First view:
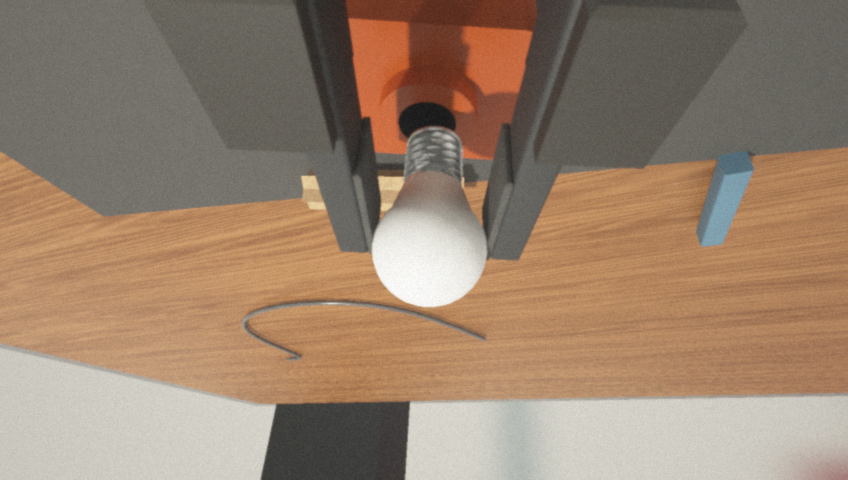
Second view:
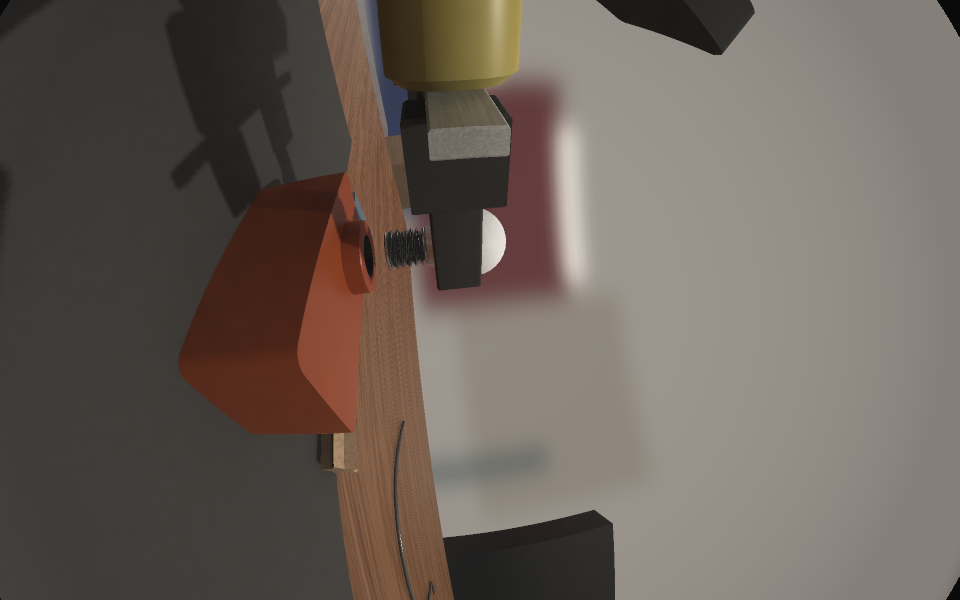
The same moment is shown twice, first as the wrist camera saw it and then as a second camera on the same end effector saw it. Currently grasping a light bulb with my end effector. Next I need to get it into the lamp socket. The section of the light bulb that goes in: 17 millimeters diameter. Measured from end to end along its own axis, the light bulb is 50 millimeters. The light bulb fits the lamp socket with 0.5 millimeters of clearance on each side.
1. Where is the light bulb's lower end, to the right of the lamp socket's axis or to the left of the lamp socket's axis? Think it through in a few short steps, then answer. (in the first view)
Leading end at [434, 144], lamp socket at [427, 124]
Gap along the axis ≈ 7.8 mm
Pushed straight in, it lands at [435, 125]
Its miss has a component of 8.7 px right
Scale that way ≈ 3.24 px/mm
Offset = 8.7 / 3.24 = 2.7 mm
Final answer: right
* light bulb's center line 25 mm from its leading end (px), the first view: [431, 214]
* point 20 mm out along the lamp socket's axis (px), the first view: [423, 175]
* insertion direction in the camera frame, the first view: [0.05, -0.87, 0.49]
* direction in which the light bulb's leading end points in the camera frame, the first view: [0.05, -0.87, 0.49]
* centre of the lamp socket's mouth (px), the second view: [368, 256]
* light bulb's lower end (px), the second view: [387, 250]
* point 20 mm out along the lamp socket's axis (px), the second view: [415, 250]
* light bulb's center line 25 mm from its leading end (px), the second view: [446, 243]
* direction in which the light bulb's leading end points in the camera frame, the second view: [-0.99, 0.11, -0.09]
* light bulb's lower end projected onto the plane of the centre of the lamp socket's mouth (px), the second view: [369, 252]
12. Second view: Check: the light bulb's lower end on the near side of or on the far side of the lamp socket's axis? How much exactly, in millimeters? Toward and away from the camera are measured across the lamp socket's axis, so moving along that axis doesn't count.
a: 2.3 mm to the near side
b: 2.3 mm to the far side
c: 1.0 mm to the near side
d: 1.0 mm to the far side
b
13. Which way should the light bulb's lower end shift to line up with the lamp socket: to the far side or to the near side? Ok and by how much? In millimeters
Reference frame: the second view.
2.3 mm to the near side
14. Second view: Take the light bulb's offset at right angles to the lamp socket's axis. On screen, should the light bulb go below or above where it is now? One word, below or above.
below
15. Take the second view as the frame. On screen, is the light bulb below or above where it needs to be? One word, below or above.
above
